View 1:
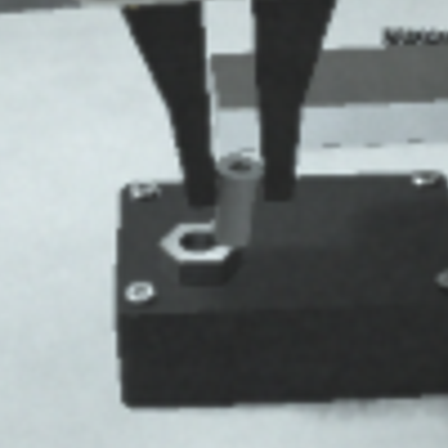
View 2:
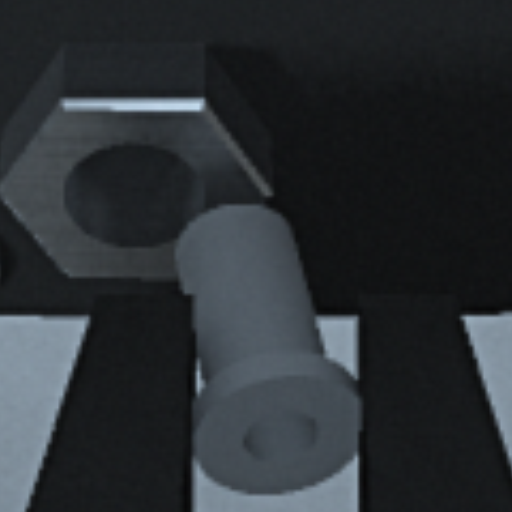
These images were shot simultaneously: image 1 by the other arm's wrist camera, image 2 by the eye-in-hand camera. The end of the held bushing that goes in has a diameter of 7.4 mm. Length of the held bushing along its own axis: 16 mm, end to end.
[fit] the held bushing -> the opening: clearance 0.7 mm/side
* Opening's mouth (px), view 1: [200, 241]
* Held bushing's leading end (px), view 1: [230, 238]
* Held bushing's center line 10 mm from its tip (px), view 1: [236, 195]
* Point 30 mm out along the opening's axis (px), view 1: [194, 109]
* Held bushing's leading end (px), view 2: [234, 248]
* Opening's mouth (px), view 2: [134, 197]
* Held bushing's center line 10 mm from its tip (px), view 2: [262, 359]
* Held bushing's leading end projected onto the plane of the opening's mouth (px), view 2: [234, 227]
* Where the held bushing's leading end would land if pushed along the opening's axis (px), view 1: [231, 246]

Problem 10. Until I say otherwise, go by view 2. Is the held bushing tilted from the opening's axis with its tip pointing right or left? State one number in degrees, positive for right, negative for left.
-8

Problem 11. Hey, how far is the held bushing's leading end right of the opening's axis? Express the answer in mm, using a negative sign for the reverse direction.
6

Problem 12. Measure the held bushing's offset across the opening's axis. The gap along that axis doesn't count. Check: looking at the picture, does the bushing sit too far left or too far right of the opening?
Too far right

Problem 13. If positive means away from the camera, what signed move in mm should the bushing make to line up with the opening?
-3 mm
